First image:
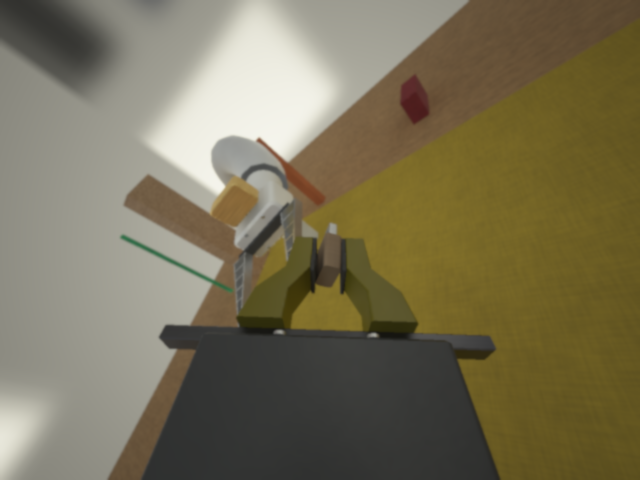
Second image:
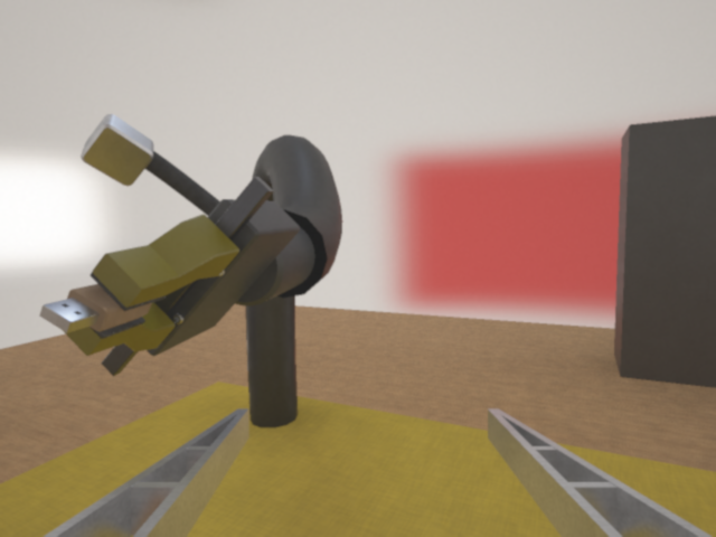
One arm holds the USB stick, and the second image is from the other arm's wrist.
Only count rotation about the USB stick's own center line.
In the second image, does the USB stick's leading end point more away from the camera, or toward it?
toward
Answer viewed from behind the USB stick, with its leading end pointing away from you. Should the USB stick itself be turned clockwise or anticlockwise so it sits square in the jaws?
anticlockwise
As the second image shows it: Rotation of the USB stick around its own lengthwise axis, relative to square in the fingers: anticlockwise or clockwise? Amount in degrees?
anticlockwise, 17.1 degrees
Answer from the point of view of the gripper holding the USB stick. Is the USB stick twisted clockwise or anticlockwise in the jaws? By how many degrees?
clockwise, 17.1 degrees
